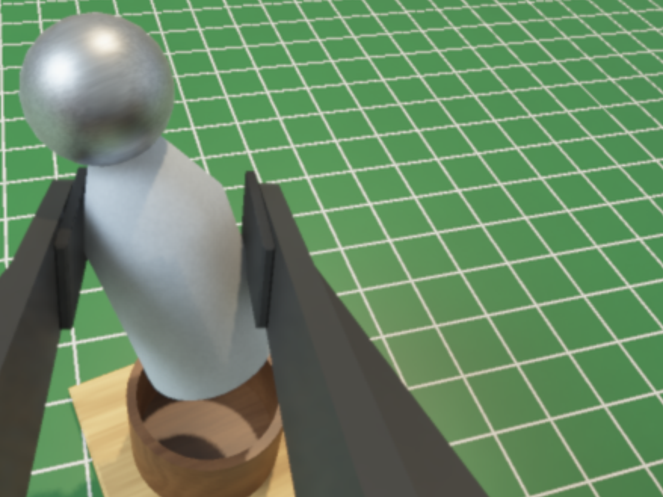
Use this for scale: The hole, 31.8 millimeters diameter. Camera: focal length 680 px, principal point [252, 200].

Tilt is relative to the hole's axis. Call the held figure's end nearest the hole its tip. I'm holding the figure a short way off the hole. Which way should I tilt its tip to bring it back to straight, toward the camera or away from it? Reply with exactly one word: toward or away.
away

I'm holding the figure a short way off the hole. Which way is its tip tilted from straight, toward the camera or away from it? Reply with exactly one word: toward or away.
toward

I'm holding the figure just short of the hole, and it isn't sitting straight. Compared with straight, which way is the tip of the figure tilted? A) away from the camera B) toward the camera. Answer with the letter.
B

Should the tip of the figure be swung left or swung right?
It should be swung left.
